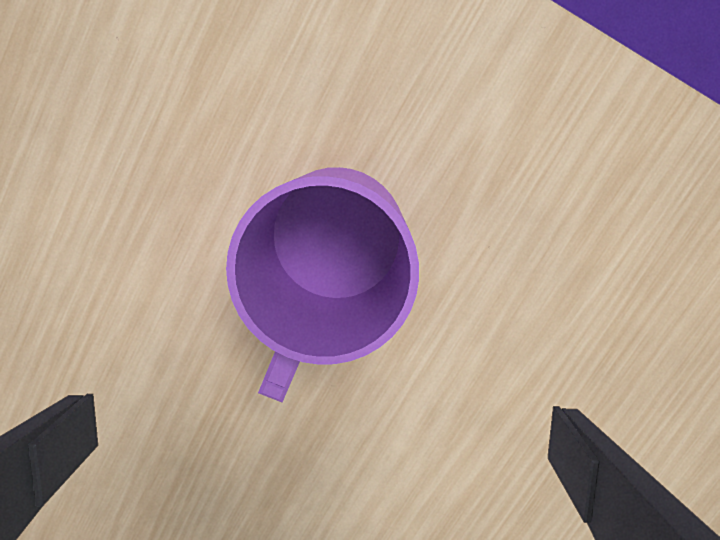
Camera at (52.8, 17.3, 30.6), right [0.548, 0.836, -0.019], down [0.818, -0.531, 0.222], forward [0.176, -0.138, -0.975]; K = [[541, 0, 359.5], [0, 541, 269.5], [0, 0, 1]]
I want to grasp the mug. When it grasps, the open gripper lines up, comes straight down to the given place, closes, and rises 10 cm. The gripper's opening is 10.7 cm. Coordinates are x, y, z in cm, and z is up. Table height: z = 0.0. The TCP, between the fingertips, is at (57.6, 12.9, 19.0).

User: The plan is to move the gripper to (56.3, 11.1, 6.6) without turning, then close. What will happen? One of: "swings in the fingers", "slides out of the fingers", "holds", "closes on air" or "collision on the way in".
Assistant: holds

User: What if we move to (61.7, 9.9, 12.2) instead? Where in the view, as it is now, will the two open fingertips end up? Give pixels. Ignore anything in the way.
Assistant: (194, 454) and (475, 462)

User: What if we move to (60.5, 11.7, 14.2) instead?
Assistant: (193, 433) and (513, 442)
